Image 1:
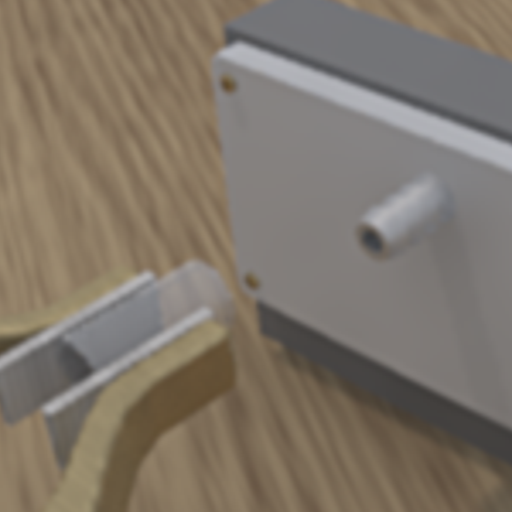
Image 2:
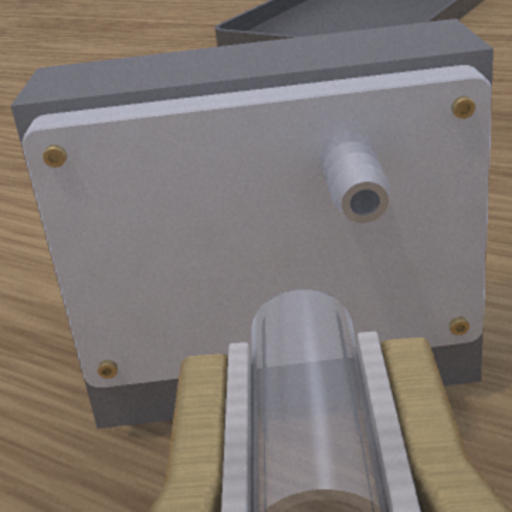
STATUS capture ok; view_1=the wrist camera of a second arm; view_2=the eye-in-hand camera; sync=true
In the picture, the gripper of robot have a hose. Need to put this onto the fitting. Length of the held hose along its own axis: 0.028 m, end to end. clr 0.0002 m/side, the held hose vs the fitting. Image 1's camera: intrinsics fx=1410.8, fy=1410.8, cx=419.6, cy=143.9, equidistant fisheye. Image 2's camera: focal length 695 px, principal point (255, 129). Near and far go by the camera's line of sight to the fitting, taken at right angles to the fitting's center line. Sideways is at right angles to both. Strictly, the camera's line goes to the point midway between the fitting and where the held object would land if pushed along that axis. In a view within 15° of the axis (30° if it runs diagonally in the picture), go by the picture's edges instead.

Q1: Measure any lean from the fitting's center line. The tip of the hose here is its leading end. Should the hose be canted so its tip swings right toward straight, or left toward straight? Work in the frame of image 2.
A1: Left
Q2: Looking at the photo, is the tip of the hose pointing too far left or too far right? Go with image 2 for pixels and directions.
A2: It's pointing too far right.
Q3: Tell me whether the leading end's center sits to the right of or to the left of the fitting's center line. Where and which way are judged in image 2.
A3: Left
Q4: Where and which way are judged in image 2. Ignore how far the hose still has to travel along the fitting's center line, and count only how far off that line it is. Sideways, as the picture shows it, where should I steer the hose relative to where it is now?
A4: Further right
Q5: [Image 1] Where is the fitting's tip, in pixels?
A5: (372, 241)
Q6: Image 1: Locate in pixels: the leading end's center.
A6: (211, 293)
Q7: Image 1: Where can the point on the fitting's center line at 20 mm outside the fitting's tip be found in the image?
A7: (293, 298)
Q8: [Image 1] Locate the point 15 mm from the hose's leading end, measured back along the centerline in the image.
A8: (143, 335)
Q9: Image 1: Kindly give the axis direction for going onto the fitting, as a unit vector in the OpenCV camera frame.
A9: [0.63, -0.42, 0.65]
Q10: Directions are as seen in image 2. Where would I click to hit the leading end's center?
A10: (301, 329)
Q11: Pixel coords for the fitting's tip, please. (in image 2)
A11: (365, 202)
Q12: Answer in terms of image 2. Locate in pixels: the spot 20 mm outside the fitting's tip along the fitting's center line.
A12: (395, 276)
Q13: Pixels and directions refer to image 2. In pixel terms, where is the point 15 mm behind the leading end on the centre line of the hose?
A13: (310, 422)
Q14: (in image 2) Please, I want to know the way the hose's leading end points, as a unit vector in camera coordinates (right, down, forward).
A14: [0.00, -0.41, 0.91]
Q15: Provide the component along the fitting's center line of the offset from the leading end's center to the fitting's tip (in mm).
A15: 26
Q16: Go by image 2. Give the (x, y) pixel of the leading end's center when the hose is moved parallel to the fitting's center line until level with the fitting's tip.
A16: (282, 220)
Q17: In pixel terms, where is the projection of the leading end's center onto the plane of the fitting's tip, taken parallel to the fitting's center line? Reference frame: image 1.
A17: (315, 222)
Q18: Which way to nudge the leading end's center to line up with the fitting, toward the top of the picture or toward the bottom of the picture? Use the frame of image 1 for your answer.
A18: Down
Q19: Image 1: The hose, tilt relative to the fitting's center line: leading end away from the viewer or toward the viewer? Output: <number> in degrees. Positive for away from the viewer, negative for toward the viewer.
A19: -2.2
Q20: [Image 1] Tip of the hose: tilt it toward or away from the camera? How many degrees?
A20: Away, 2.2°
